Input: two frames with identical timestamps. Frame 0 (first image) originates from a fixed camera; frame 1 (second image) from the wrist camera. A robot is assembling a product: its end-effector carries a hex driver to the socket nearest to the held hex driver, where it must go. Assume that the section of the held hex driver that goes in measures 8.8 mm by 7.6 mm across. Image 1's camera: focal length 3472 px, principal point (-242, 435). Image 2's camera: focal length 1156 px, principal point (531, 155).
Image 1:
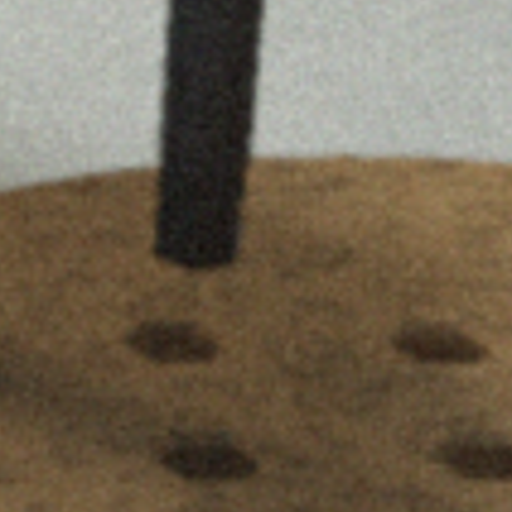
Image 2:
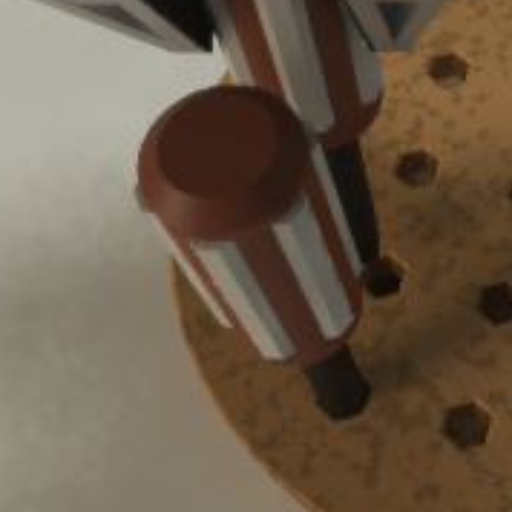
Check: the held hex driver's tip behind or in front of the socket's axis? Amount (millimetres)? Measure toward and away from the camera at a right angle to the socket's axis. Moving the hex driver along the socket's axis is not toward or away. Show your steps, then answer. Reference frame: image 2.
Image 2: bottom at (359, 247), socket at (382, 274)
Image 1: bottom at (196, 256), socket at (177, 341)
Let g be the gap along the axis, d the offset away from image 2's camera, and s the offset to the right in image 2
s ≈ -2.6 mm
In image 2 it looks 6.3 mm out along the axis: 0.39 g + 0.92 d + 0.01 s = 6.3
In image 1 it looks 8.1 mm out along the axis: 0.91 g + 0.28 d - 0.31 s = 8.1
Solving: g = 6.8 mm, d = 4.0 mm
Final answer: 4.0 mm behind

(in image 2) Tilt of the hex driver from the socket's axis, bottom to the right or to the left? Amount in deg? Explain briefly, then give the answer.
Bottom at (359, 247)
50 mm back along its center line: (324, 119)
If it were straight, that would be at (316, 118)
The difference has a component of 7.8 px to the right
At about 6.57 px/mm, that's 7.8 / 6.57 = 1.2 mm
Its upper end leans asin(1.2 / 50) = 1° that way, so its bottom points to the left
Final answer: 1° left

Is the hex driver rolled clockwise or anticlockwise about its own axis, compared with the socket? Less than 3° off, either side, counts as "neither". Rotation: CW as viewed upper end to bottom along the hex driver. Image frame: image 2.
anticlockwise

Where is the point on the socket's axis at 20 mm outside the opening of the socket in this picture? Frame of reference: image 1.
(190, 142)

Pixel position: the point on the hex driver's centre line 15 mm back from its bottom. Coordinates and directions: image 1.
(208, 107)

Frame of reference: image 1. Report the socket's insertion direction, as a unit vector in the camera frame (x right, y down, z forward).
[-0.01, 0.90, 0.44]

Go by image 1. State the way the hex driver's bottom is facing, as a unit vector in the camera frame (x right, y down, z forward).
[-0.01, 0.89, 0.47]

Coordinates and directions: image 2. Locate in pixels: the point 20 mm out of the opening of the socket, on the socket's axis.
(369, 233)

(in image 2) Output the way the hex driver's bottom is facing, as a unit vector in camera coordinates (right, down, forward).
[-0.02, 0.47, 0.88]

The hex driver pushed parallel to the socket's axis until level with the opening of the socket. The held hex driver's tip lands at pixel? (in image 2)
(364, 261)

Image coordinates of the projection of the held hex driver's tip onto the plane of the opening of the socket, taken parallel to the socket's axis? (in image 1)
(192, 322)
